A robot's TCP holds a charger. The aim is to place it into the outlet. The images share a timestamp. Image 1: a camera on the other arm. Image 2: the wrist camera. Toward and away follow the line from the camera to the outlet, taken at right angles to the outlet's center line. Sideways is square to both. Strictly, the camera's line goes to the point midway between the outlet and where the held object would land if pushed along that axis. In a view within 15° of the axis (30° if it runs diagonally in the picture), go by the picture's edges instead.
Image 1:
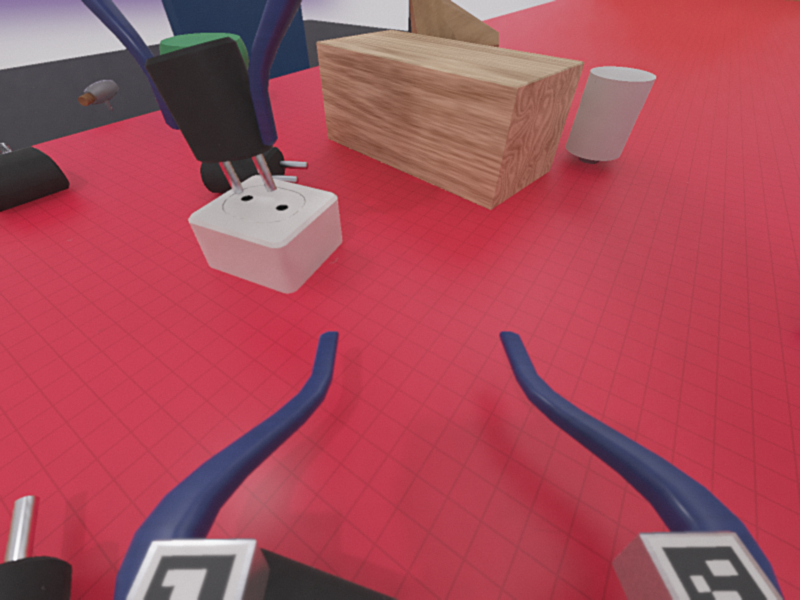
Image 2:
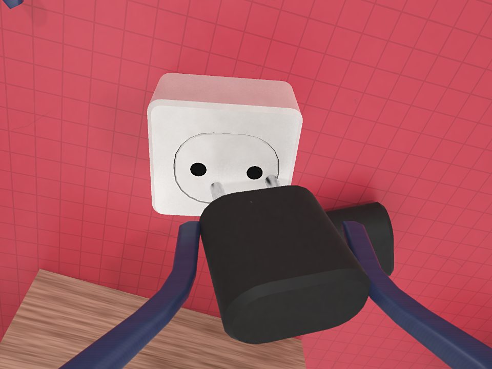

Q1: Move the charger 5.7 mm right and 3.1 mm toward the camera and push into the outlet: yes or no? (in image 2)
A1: No. That move goes the wrong way. Swing the charger's rear end 13 degrees left, pivoting on its tip. Turn it 4 degrees clockwise, as seen from its rear end. Shift the charger 5.7 mm left and 3.1 mm toward the camera. Then guide it straight in.
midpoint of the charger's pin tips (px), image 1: (255, 191)
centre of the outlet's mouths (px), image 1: (264, 202)
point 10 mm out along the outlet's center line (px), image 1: (258, 181)
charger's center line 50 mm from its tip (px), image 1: (192, 59)
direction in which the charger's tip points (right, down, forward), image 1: [0.21, 0.76, 0.62]
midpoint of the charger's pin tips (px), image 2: (243, 183)
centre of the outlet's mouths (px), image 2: (226, 171)
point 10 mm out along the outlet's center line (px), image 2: (226, 188)
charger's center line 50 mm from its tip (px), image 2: (297, 301)
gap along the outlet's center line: 2.7 mm
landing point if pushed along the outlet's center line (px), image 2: (243, 178)
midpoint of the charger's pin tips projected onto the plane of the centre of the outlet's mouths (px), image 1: (257, 197)
